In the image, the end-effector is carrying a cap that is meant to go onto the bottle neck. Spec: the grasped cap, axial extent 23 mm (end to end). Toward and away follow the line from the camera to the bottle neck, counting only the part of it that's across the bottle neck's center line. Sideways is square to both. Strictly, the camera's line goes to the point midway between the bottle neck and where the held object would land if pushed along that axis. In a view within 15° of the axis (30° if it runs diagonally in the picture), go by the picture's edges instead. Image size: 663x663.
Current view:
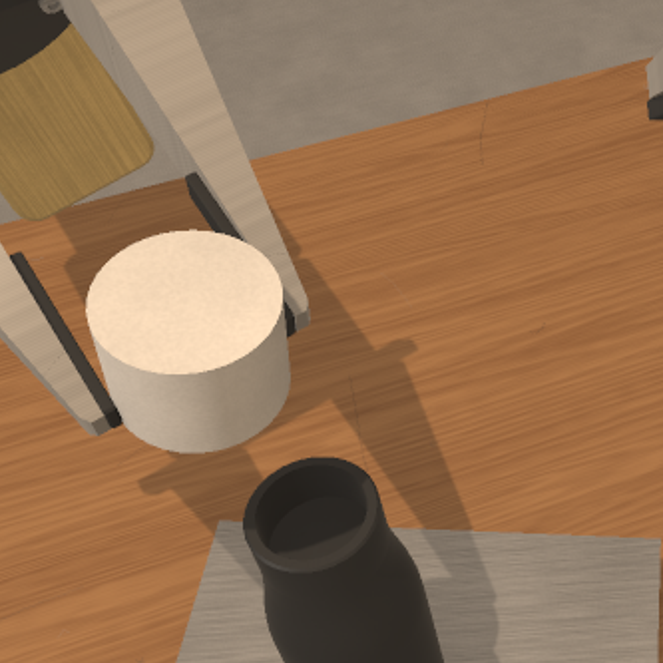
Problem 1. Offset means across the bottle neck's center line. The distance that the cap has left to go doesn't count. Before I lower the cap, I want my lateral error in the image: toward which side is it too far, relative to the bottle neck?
The left.
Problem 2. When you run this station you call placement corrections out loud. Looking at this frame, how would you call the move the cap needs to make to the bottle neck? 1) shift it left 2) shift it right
2
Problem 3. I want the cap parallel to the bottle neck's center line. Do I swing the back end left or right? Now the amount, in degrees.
8 degrees left
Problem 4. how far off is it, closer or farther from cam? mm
farther, 11.2 mm
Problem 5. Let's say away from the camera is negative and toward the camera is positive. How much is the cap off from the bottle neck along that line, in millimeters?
-11.2 mm
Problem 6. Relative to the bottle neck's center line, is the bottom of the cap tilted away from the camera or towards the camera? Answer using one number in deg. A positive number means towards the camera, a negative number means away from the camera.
-6
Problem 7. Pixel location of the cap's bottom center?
[202, 381]
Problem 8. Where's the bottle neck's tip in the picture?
[311, 511]
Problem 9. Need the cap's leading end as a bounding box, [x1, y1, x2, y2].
[111, 315, 290, 454]
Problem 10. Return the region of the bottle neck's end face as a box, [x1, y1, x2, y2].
[245, 457, 376, 568]
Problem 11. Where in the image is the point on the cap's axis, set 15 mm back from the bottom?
[191, 328]
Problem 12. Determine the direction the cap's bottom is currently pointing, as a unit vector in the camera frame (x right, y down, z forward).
[-0.13, 0.60, 0.79]
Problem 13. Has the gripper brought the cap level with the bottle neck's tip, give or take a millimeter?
No
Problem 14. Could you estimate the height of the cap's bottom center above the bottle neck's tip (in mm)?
33.6
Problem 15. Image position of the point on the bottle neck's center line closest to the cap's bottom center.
[271, 406]
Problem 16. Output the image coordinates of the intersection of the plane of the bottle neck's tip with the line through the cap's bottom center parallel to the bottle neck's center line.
[249, 487]
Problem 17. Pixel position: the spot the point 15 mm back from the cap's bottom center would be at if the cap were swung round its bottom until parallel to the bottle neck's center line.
[177, 325]
